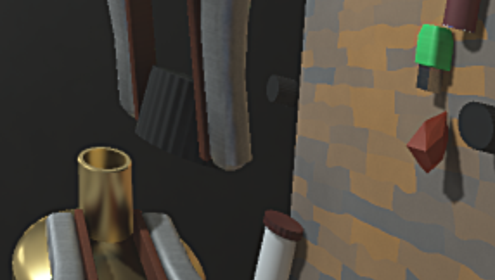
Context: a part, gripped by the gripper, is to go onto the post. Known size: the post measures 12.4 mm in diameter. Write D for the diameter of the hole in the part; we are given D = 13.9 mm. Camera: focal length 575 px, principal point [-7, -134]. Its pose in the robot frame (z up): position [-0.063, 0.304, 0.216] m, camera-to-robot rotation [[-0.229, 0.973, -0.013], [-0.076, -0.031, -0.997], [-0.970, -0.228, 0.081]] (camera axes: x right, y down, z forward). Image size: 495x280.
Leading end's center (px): [178, 148]
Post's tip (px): [104, 158]
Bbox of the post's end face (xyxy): [78, 146, 131, 171]
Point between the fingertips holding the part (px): [178, 136]
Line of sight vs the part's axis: 81°
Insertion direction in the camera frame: [0.01, 1.00, -0.03]
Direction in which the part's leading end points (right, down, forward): [-0.31, 0.93, -0.17]
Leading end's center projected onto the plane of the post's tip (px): [179, 180]
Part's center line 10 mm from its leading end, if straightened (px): [177, 102]
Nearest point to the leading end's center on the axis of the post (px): [104, 128]

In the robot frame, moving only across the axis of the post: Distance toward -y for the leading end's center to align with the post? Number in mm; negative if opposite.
+9.2

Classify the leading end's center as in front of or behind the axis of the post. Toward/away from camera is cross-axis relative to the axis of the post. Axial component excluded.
In front

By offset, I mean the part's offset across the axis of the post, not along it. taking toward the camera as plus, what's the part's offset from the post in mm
+6.6 mm

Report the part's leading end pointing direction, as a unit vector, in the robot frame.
[0.98, 0.17, 0.07]

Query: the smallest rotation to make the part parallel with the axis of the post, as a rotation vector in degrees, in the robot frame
[-2, 18, -9]

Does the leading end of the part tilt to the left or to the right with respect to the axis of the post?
Left

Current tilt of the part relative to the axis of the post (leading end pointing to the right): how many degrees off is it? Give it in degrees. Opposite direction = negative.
-16

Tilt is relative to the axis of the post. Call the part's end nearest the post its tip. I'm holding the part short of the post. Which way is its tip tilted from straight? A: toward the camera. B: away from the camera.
A

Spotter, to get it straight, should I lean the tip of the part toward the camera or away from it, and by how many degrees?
Away from the camera, 13°
